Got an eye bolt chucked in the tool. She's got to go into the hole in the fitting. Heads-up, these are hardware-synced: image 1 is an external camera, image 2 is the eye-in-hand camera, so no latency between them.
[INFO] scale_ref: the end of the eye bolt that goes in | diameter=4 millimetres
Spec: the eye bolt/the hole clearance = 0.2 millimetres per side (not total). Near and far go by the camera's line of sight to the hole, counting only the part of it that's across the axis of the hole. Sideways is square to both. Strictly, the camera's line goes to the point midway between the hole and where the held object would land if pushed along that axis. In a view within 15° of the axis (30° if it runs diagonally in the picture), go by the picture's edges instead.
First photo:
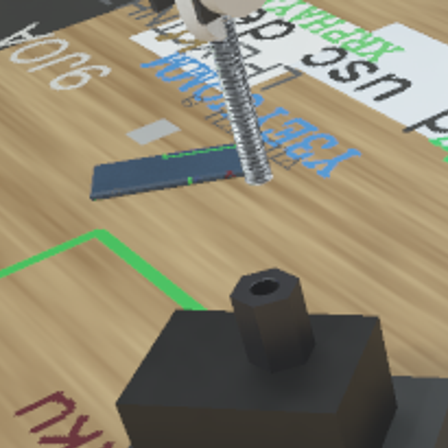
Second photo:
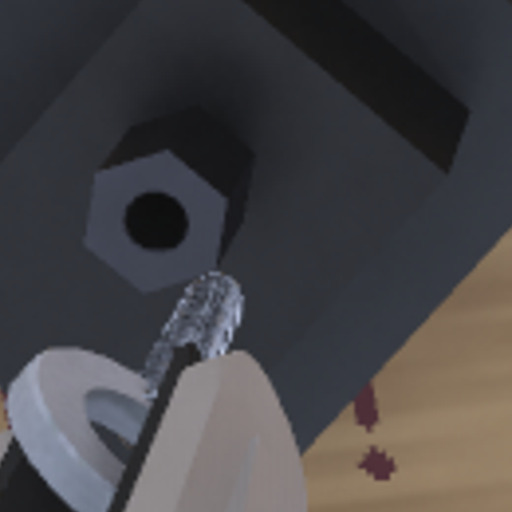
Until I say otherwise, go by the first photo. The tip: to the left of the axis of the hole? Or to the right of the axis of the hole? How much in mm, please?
Right, 3.3 mm
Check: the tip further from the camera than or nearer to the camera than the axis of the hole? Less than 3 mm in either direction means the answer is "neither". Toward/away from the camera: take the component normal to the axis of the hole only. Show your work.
The first photo: tip at [259, 179], hole at [264, 286]
The second photo: tip at [215, 300], hole at [155, 222]
Let g be the gap along the axis, d the offset away from the first photo's camera, and s the offset to the right in the first photo
s ≈ 3.3 mm
In the first photo it looks 14.6 mm out along the axis: 0.86 g + 0.52 d = 14.6
In the second photo it looks 6.1 mm across the axis (right is positive): -0.95 d - 0.31 s = 6.1
Solving: g = 21.5 mm, d = -7.5 mm
Final answer: Nearer
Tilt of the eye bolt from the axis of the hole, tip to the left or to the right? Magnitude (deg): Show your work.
Tip at [259, 179]
20 mm back along its center line: [223, 40]
If it were straight, that would be at [223, 40]
The difference has a component of 0.1 px to the left
At about 7.77 px/mm, that's 0.1 / 7.77 = 0.0 mm
Its back end leans asin(0.0 / 20) = 0° that way
Final answer: 0 degrees
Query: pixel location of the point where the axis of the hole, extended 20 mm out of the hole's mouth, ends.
[232, 170]
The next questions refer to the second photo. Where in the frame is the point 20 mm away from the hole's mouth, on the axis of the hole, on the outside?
[99, 308]
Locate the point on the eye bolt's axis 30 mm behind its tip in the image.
[126, 466]
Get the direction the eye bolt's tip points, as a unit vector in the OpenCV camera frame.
[0.02, -0.29, 0.96]
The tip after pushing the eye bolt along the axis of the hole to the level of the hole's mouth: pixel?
[265, 207]
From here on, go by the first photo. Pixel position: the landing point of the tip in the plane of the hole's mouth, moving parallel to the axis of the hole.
[292, 307]
